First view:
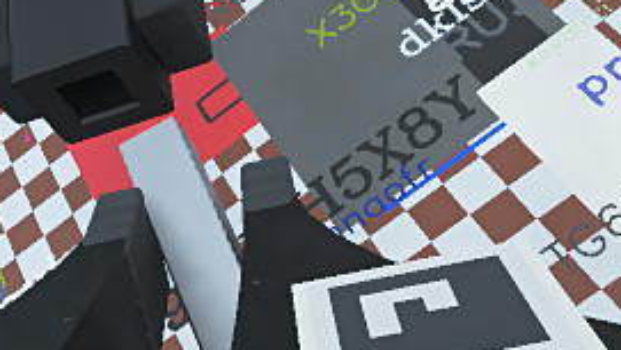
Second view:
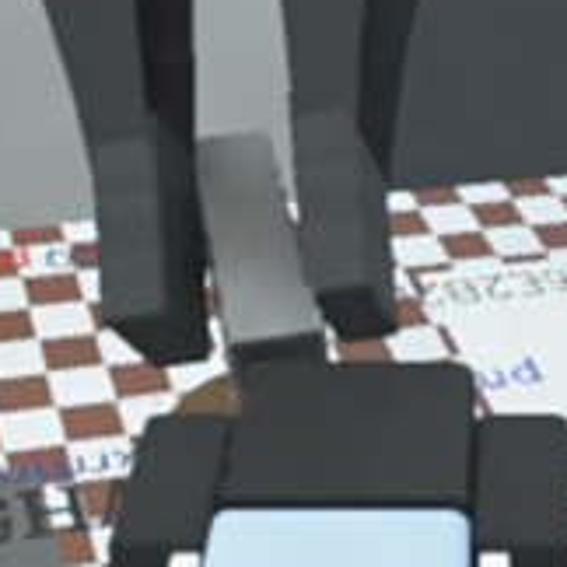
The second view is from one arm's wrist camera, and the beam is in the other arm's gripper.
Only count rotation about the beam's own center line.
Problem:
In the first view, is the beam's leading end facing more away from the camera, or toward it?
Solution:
away

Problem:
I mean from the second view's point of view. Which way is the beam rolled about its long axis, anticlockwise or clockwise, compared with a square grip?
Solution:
clockwise
